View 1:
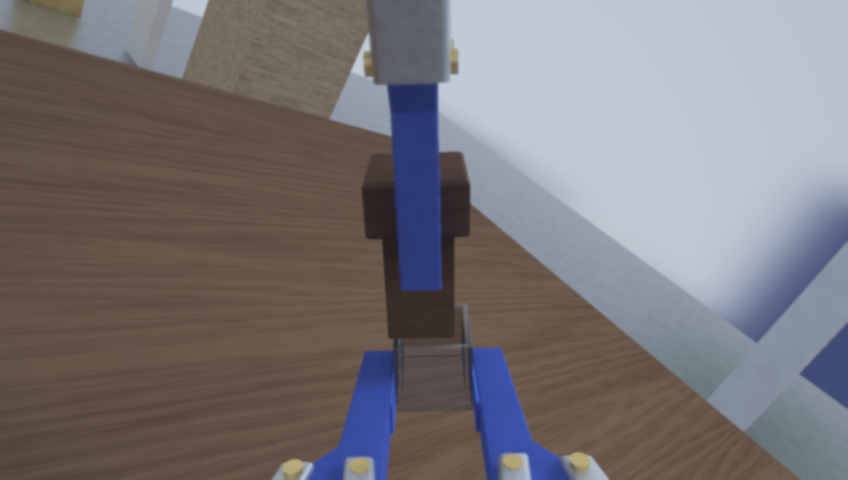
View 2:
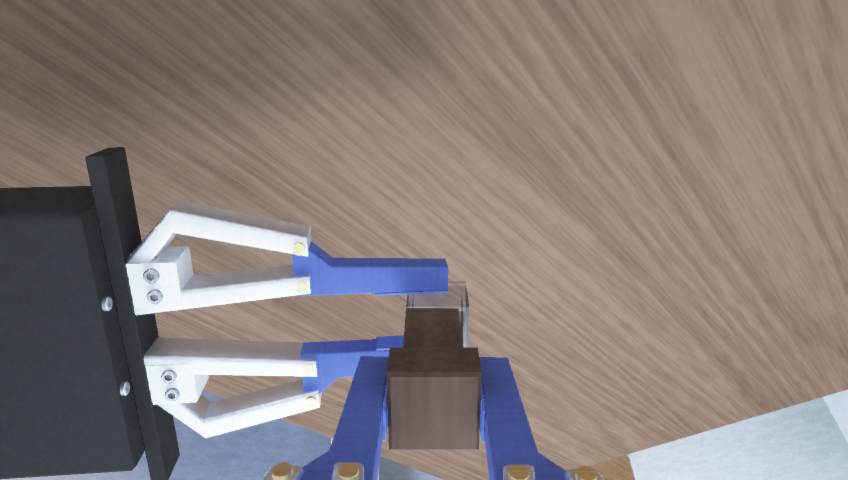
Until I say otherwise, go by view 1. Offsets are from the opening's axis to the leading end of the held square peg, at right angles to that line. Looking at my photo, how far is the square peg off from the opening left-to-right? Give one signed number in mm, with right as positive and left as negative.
-3.1 mm
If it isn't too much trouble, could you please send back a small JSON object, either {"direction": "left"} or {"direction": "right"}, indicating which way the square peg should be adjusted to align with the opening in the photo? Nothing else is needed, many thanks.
{"direction": "right"}
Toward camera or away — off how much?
1.9 mm toward the camera.
